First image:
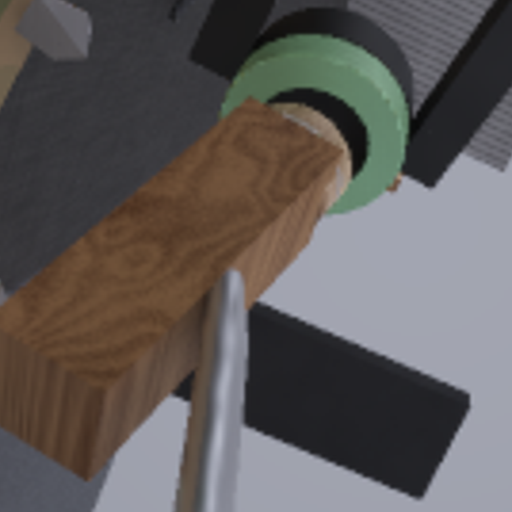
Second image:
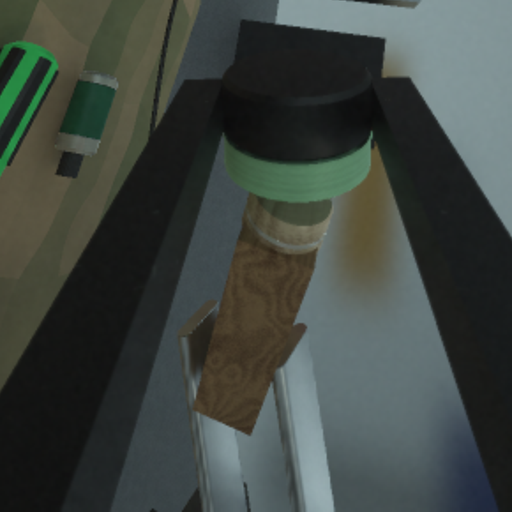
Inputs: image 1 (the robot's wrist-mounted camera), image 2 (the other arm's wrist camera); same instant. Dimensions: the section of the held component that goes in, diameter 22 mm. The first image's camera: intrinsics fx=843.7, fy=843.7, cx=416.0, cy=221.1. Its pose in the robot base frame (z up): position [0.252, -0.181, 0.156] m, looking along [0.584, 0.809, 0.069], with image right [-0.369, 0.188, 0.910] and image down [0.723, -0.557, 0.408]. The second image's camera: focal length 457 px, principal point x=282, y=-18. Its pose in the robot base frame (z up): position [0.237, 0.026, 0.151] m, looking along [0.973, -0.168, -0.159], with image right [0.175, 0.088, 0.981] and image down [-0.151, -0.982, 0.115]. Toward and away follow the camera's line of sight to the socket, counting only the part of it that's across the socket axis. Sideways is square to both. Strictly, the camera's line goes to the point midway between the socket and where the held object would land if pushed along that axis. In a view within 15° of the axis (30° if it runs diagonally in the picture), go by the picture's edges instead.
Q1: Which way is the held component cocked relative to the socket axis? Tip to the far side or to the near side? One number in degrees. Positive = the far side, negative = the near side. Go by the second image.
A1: -7
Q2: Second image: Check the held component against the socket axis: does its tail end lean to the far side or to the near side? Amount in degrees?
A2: 7° to the far side
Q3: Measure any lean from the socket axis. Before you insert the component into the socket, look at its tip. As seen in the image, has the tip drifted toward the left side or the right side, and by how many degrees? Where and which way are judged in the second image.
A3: The right side, 16 degrees
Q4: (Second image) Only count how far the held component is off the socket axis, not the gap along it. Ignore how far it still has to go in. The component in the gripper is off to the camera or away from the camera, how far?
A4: To the camera, 2.2 mm.
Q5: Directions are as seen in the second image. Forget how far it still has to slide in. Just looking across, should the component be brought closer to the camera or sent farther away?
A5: farther away
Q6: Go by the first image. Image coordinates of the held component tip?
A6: x=301, y=153
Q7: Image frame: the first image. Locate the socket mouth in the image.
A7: x=311, y=140
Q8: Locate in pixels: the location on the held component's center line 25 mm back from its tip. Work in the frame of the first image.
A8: x=230, y=221
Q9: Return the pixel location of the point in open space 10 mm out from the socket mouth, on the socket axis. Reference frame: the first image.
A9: x=301, y=167
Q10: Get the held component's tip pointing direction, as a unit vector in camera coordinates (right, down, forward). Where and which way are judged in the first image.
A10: [0.38, -0.52, 0.76]
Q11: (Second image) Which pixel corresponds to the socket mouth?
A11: x=297, y=158
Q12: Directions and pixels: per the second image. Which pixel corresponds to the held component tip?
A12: x=293, y=193
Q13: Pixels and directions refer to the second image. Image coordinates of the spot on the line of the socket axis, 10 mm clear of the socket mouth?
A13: x=297, y=193
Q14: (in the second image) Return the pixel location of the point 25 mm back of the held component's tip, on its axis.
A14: x=269, y=267
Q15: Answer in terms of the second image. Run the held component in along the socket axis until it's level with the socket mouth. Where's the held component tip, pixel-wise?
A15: x=292, y=162
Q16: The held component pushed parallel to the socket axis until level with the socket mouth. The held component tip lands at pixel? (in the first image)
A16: x=310, y=130
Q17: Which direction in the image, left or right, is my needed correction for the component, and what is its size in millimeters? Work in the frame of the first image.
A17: Right, 0.8 mm
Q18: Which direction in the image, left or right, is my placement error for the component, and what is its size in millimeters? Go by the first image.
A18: Left, 0.8 mm
